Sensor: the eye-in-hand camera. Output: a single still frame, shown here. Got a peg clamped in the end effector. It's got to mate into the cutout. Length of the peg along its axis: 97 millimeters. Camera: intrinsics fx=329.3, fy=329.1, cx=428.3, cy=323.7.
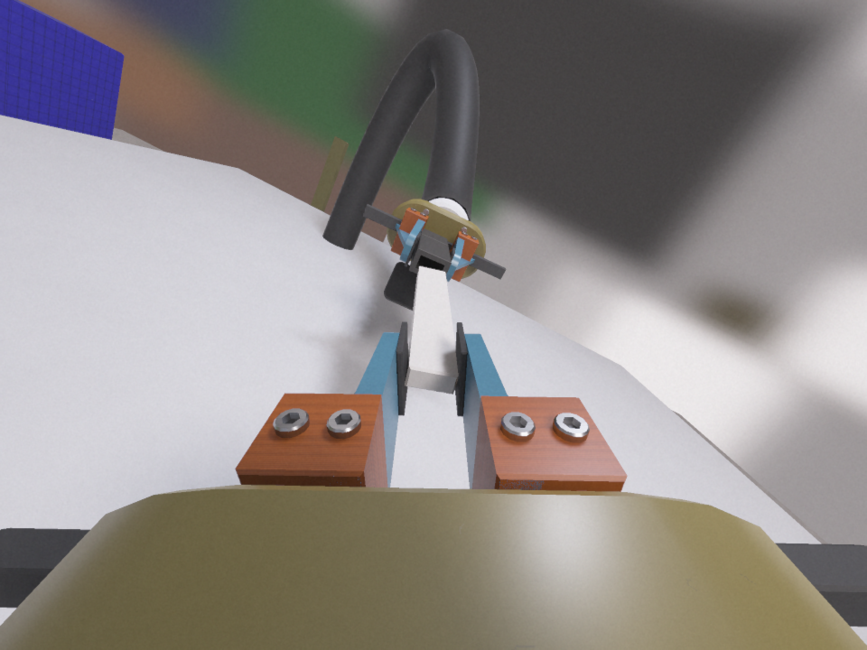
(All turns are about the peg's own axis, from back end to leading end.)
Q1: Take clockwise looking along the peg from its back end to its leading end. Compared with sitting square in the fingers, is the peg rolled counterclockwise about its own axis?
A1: No
